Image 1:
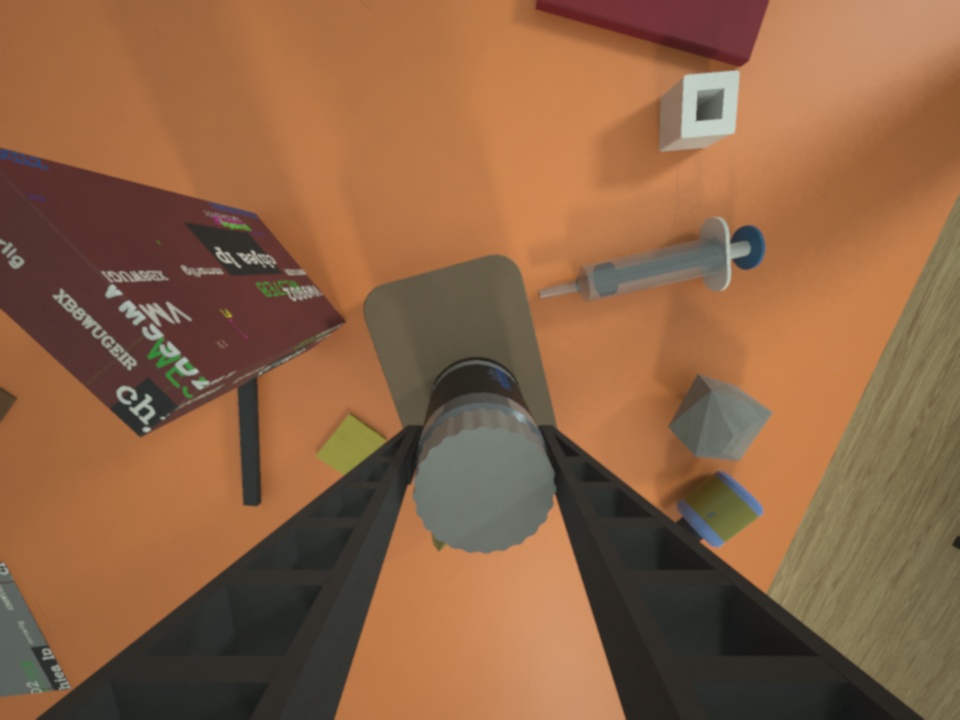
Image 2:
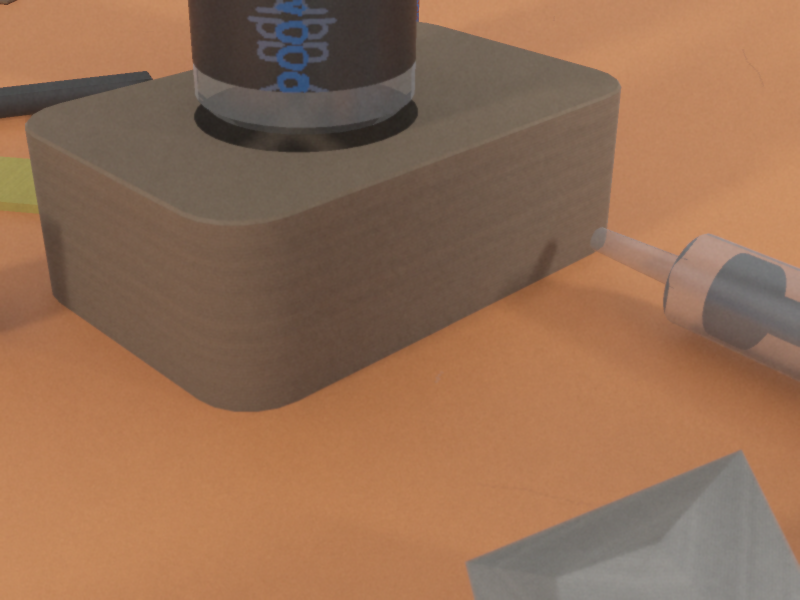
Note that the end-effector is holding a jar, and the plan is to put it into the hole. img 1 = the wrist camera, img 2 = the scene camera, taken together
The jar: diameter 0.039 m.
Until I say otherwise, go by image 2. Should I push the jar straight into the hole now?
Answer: Yes. It's lined up and straight, so guide it straight in.
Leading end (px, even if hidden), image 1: (475, 403)
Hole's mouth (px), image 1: (476, 401)
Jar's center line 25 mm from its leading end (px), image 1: (478, 427)
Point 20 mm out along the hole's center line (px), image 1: (477, 419)
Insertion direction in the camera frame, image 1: [-0.03, -0.25, 0.97]
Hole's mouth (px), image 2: (306, 111)
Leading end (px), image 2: (306, 98)
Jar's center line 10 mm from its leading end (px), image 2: (304, 43)
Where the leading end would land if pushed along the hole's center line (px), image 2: (306, 110)
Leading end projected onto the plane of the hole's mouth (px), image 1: (475, 401)
